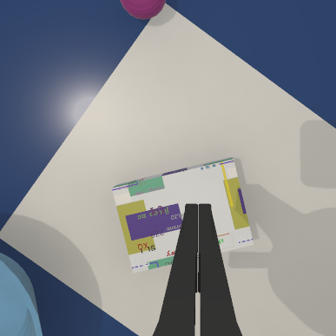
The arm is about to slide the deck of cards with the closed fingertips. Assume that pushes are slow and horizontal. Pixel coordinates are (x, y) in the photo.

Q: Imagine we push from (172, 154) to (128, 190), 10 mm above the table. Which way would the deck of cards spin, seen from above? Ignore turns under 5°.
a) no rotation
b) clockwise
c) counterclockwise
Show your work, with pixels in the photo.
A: In the photo, it goes mostly left.
The center of mass is at (183, 213).
The push's line passes above the center of mass.
Pushing left, above the center of mass, turns it counterclockwise.
Answer: c
